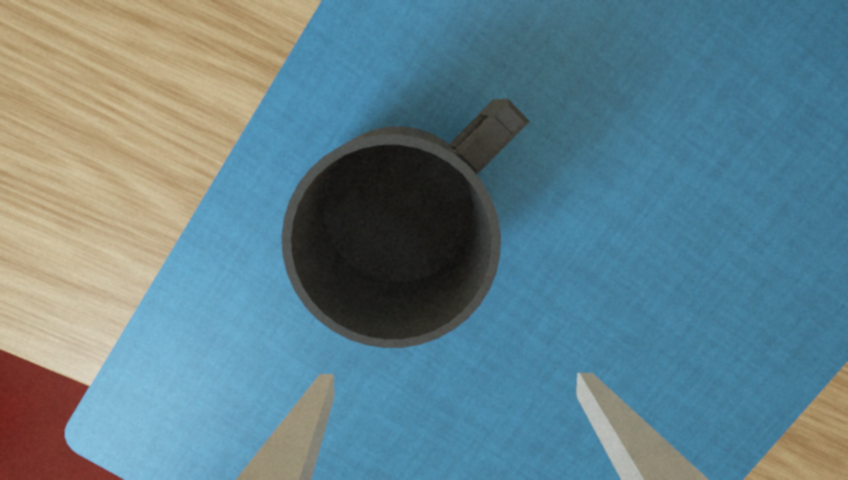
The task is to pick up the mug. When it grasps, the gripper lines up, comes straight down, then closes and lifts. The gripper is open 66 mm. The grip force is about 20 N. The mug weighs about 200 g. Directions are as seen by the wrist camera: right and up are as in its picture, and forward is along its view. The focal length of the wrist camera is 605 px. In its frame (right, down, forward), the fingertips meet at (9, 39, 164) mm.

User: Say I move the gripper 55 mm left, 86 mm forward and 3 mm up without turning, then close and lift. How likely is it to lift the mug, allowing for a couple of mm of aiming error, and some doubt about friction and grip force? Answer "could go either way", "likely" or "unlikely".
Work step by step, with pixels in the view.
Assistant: Open fingertips: (230, 326) and (390, 326)
Their height above the table: 59 mm
Way in: a finger hits the mug at (390, 338).
Answer: unlikely

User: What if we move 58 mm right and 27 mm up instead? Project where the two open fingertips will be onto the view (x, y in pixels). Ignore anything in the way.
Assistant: (546, 284) and (789, 283)
